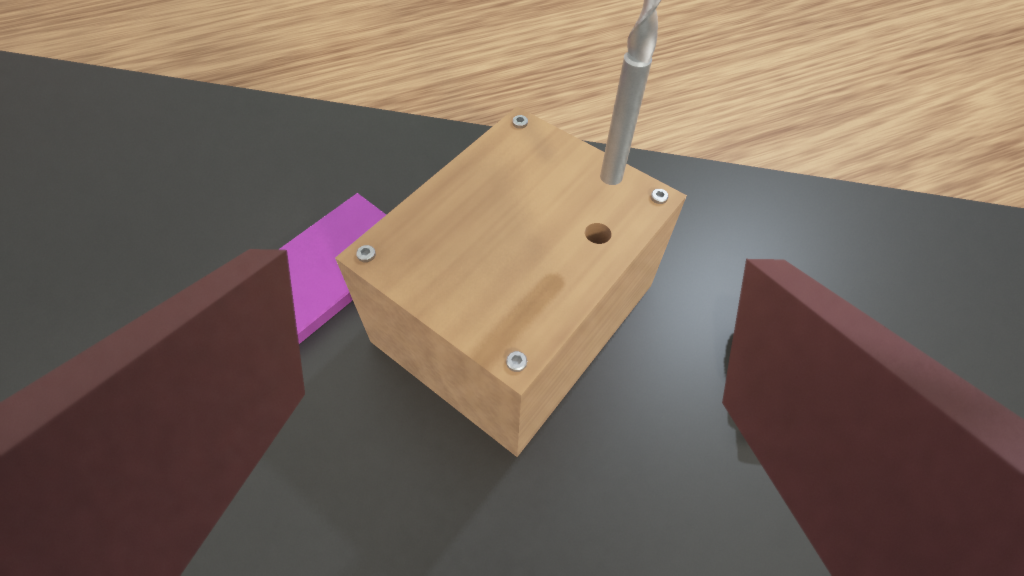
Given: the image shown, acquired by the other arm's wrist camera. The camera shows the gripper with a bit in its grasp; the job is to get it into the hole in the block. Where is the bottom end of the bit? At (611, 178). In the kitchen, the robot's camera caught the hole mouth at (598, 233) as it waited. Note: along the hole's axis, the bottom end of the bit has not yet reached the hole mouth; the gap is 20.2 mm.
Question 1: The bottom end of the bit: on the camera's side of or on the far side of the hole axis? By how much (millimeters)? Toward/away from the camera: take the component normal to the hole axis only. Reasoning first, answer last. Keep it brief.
Bottom at (611, 178), hole at (598, 233)
Gap along the axis ≈ 20.2 mm
Pushed straight in, it lands at (598, 234)
Its miss has a component of 0.9 px towards the camera
Scale that way ≈ 3.0 px/mm
Offset = 0.9 / 3.0 = 0.3 mm
=> 0.3 mm to the camera's side
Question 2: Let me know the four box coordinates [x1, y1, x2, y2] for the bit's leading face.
[602, 171, 620, 185]
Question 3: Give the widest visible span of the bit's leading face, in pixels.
18
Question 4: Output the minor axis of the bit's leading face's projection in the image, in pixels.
13
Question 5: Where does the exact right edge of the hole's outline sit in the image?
(611, 236)
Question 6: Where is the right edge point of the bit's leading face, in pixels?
(619, 180)
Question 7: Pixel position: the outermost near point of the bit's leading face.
(609, 184)
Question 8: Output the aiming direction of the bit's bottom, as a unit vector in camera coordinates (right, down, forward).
[-0.01, 0.55, 0.84]
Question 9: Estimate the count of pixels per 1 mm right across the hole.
3.9
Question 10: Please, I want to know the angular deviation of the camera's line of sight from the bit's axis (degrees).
45
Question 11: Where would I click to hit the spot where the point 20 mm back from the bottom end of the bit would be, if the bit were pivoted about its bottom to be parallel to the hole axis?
(627, 106)
